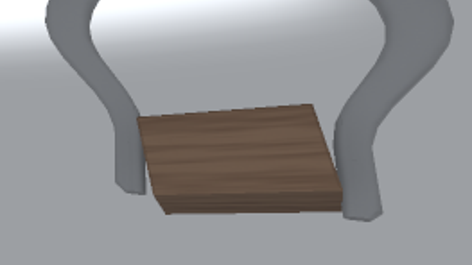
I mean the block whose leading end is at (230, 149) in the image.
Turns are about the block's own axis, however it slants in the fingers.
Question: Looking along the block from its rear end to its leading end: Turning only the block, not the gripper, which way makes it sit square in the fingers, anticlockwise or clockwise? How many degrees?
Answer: anticlockwise, 9.1°
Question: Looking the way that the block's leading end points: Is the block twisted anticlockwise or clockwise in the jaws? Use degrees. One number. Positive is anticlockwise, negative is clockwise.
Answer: -9.1
